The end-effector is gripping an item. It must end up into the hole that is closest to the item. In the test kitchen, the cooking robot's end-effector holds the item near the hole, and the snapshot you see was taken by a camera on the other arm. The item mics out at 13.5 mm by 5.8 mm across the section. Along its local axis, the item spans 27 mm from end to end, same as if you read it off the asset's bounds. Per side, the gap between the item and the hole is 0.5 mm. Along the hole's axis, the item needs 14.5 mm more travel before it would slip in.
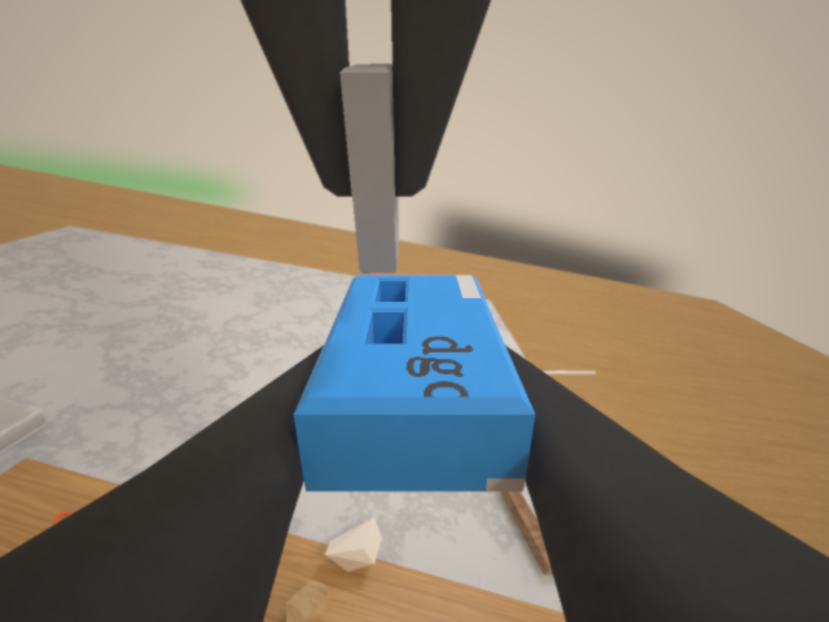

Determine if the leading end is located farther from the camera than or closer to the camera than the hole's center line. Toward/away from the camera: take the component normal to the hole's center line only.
closer
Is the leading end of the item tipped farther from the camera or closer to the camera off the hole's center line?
farther
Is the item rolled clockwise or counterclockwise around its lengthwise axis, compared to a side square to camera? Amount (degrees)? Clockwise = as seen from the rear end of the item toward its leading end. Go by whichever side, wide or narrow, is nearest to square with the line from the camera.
clockwise, 5°
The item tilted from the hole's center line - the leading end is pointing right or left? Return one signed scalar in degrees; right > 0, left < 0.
1
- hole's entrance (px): [385, 324]
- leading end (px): [381, 255]
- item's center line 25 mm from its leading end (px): [370, 86]
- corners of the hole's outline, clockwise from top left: [372, 309], [404, 309], [402, 341], [364, 341]
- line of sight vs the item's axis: 64°
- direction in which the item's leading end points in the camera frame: [0.01, 0.83, 0.56]
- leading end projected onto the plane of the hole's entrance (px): [383, 331]
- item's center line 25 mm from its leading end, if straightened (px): [375, 87]
